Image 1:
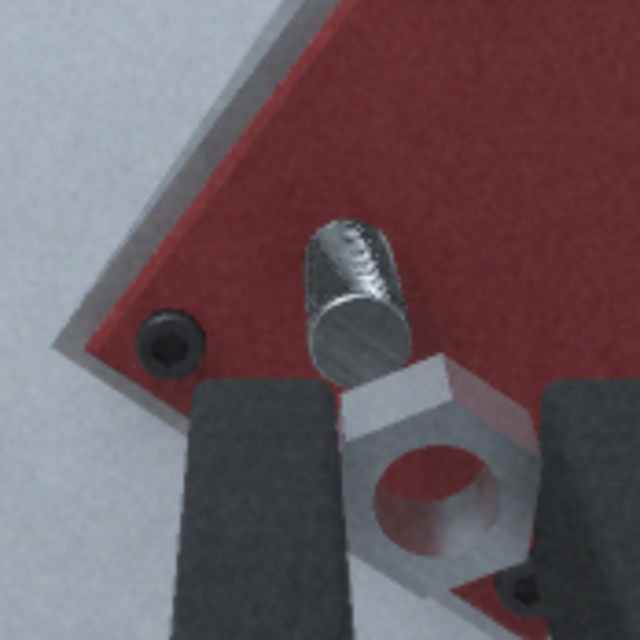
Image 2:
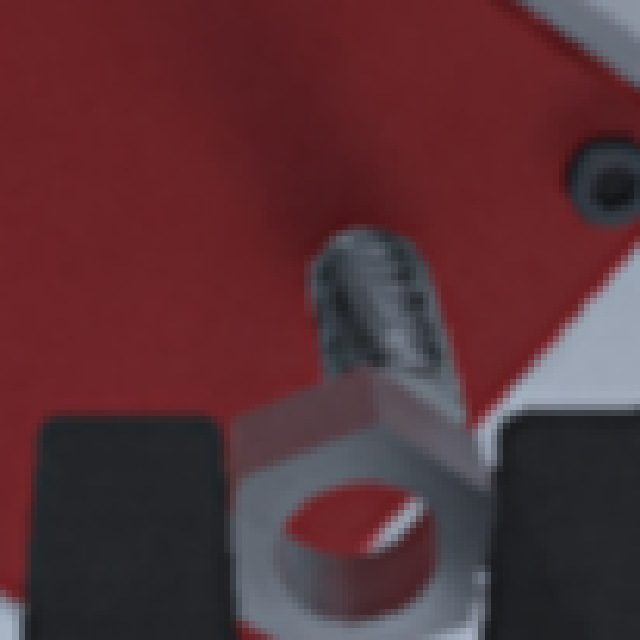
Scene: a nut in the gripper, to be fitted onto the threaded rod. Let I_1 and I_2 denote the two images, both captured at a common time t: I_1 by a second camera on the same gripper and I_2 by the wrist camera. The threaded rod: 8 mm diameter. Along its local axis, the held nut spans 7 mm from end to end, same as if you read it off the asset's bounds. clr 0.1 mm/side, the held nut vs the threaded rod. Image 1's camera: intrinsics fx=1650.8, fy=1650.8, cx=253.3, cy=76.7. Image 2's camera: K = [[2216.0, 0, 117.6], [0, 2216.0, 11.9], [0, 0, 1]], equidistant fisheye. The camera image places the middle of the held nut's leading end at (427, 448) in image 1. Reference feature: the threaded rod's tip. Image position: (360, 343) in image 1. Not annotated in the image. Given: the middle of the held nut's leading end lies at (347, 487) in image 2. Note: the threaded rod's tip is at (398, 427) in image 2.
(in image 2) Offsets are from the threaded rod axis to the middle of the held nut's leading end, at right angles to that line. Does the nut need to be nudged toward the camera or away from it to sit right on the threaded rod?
Away from it
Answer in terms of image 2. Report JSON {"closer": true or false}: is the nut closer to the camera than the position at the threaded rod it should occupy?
{"closer": true}
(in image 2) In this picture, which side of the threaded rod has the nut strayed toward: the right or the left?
It has strayed toward the left.
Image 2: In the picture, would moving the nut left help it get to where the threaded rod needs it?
No
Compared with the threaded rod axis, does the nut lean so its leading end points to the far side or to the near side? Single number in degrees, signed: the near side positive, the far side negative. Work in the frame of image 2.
-4
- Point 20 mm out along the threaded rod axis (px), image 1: (378, 465)
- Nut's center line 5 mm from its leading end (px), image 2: (355, 535)
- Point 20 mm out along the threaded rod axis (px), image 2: (438, 634)
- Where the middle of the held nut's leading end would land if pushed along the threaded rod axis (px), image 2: (330, 380)
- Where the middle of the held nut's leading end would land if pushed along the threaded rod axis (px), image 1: (413, 382)
